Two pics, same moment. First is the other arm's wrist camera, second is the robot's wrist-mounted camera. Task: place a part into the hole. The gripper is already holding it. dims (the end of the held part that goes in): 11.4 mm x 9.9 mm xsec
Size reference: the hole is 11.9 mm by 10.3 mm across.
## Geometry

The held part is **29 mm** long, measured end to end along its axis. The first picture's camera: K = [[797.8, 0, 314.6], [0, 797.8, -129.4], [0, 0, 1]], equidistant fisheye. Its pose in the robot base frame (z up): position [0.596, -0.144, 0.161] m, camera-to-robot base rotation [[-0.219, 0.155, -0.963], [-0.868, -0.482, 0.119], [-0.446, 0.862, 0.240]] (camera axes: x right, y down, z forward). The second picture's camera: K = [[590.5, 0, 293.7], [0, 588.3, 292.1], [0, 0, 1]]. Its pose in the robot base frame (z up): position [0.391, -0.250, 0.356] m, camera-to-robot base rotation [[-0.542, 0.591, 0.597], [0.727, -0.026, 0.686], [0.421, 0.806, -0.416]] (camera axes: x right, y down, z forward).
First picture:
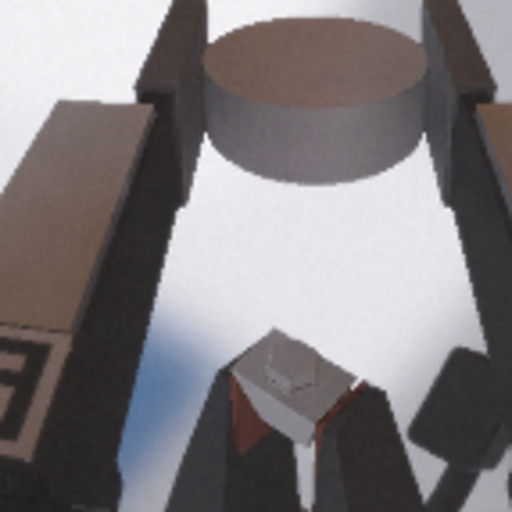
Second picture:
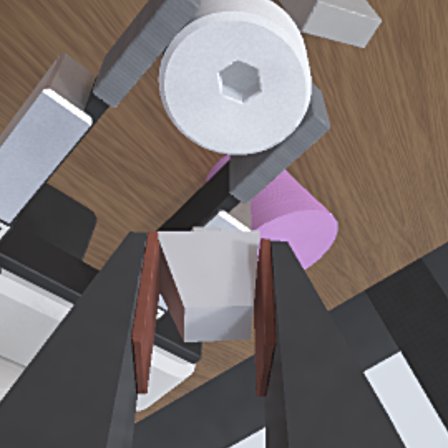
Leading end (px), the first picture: [293, 358]
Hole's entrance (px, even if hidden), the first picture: [320, 124]
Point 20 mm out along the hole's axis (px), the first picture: [319, 208]
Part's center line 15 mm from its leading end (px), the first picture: [294, 393]
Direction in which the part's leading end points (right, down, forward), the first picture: [0.00, -0.92, -0.38]
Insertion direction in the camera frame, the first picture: [0.01, -0.98, -0.19]
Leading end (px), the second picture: [205, 244]
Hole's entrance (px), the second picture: [239, 82]
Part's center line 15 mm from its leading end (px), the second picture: [211, 282]
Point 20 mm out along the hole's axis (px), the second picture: [240, 120]
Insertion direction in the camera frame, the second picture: [-0.07, -0.72, 0.69]
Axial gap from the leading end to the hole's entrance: 46.5 mm
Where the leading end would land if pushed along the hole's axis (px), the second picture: [210, 137]
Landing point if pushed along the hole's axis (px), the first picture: [291, 174]

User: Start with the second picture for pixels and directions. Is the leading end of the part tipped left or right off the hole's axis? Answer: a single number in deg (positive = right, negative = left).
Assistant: -7

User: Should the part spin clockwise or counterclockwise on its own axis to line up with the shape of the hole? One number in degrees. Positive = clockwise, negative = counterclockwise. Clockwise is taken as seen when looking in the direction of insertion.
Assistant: 18

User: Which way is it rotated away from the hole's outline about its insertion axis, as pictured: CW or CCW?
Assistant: CCW

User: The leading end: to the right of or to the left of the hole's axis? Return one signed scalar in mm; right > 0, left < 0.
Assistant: -7.6

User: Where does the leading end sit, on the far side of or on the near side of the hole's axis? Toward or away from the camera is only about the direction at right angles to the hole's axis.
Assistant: Far side

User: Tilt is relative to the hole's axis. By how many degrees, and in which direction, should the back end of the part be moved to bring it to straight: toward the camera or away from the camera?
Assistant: 9°, away from the camera

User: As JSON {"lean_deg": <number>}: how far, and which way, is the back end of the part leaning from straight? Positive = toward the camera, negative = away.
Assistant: {"lean_deg": 9}

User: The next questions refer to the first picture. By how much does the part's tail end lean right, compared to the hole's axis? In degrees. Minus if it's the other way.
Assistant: 1

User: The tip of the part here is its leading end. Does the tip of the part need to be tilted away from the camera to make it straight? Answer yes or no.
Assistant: yes

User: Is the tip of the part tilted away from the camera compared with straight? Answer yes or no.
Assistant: no
